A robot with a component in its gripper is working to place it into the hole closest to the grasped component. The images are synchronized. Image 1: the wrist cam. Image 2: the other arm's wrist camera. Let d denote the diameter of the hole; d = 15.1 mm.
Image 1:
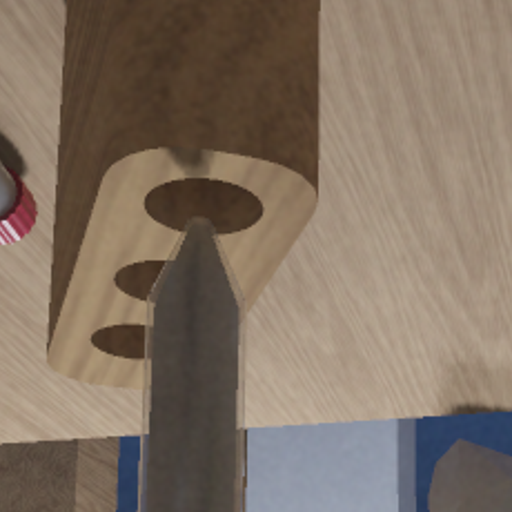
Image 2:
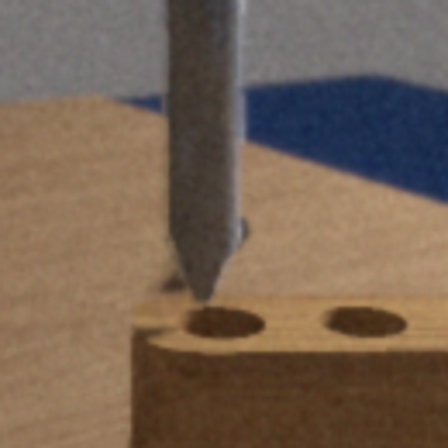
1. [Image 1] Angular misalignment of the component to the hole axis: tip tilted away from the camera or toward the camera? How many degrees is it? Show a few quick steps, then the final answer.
If it were straight, the component would be seen about 63° from end-on
It's seen about 61° from end-on
Its tail end leans 63 - 61 = 2° toward the camera, so its tip points away from the camera
Final answer: away, 2 degrees
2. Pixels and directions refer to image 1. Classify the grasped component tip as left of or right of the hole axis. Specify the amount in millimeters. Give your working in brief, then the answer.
Tip at x=200, y=222, hole at x=203, y=207
Gap along the axis ≈ 3.8 mm
Pushed straight in, it lands at x=200, y=195
Its miss has a component of 3.5 px left
Scale that way ≈ 8.01 px/mm
Offset = 3.5 / 8.01 = 0.4 mm
Final answer: left, 0.4 mm
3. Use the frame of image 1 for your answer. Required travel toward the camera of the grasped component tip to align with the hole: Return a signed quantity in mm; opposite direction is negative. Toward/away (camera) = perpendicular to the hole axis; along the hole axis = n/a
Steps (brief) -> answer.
Image 1: tip at x=200, y=222, hole at x=203, y=207
Image 2: tip at x=202, y=303, hole at x=219, y=322
Let g be the gap along the axis, d the offset away from image 1's camera, and s the offset to the right in image 1
s ≈ -0.4 mm
In image 1 it looks 1.8 mm out along the axis: 0.89 g + 0.46 d = 1.8
In image 2 it looks -2.9 mm across the axis (right is positive): 0.94 d - 0.34 s = -2.9
Solving: g = 3.7 mm, d = -3.2 mm
Final answer: -3.2
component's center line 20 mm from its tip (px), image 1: x=194, y=372
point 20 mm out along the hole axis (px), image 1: x=199, y=355
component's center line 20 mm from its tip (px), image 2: x=202, y=181
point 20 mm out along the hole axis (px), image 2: x=224, y=203
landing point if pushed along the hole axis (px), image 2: x=201, y=325
